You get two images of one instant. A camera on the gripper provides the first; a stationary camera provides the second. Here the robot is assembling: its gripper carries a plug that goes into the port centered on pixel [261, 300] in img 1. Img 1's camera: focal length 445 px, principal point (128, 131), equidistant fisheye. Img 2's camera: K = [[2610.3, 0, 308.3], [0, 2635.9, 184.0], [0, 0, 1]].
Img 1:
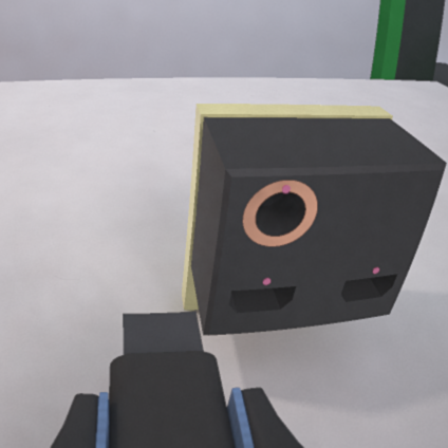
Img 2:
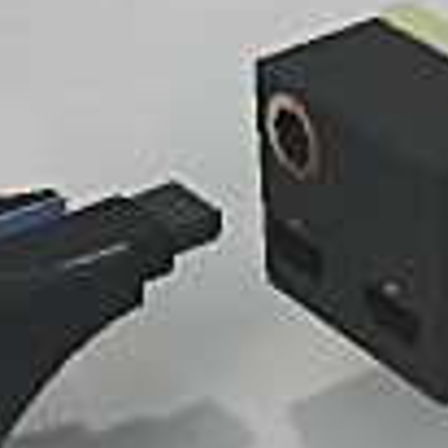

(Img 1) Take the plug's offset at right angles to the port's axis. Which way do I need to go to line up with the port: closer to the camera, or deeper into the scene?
Deeper into the scene.

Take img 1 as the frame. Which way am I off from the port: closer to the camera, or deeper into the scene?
Closer to the camera.

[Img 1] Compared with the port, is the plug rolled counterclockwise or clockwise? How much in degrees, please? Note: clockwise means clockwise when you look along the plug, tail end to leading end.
0°
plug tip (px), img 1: (158, 323)
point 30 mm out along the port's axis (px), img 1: (290, 389)
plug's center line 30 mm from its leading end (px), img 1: (168, 424)
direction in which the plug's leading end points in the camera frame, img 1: [-0.02, -0.37, 0.93]
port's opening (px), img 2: (298, 253)
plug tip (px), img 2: (199, 211)
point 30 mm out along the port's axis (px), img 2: (181, 301)
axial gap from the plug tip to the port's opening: 6.8 mm
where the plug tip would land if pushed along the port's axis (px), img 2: (225, 201)
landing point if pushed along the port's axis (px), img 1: (157, 304)
